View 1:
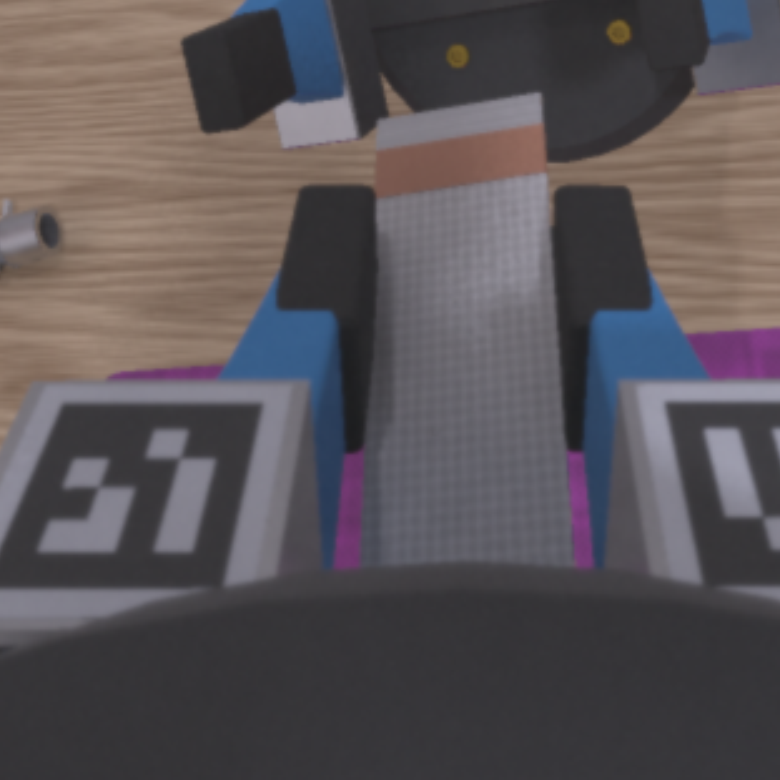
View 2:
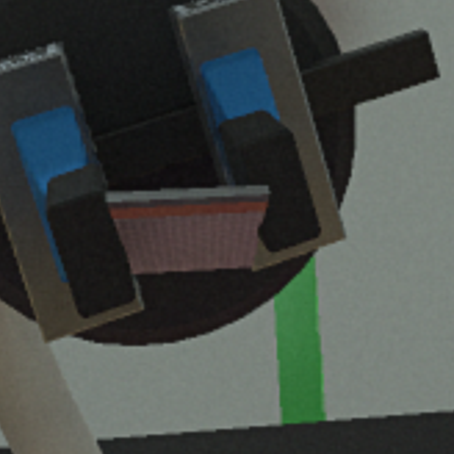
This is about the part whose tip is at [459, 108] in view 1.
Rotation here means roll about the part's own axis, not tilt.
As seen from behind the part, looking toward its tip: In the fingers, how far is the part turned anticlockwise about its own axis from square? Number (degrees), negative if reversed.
16
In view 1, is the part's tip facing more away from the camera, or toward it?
Away
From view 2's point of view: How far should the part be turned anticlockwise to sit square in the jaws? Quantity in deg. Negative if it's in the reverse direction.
16
